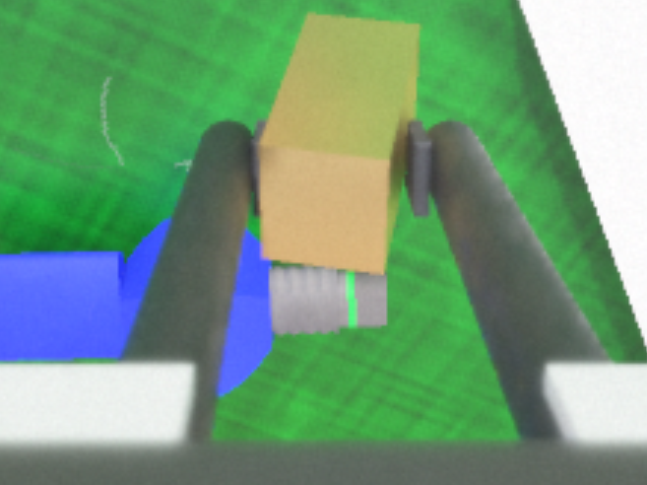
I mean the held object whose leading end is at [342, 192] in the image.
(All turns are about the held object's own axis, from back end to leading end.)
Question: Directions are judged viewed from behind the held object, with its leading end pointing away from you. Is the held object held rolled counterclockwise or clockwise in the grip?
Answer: Clockwise
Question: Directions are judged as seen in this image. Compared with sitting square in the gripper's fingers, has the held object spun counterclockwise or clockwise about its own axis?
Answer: Clockwise
